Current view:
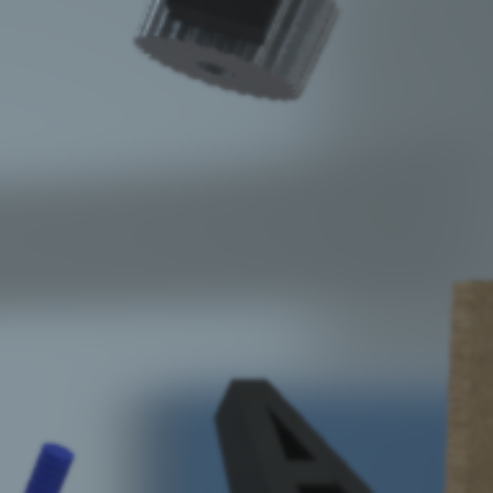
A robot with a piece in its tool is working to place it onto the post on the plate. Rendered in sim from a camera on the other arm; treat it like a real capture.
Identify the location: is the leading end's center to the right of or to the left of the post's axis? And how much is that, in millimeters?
0.7 mm right
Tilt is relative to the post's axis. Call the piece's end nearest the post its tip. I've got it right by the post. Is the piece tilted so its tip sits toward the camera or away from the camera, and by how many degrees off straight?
Tip toward the camera, 4°
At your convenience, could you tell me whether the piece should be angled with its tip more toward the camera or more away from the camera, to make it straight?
Away
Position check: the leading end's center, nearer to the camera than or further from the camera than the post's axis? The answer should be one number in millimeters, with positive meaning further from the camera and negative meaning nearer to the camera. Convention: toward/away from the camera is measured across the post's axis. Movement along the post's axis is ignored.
0.8
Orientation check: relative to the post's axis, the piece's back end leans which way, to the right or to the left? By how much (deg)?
2 degrees right
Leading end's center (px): x=215, y=69
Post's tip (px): x=58, y=450
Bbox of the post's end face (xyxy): [42, 442, 74, 459]
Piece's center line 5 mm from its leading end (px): x=227, y=41
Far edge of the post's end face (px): x=60, y=445
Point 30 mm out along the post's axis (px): x=108, y=325
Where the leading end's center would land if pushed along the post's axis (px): x=62, y=450
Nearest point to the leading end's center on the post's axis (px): x=211, y=68
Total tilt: 4 degrees
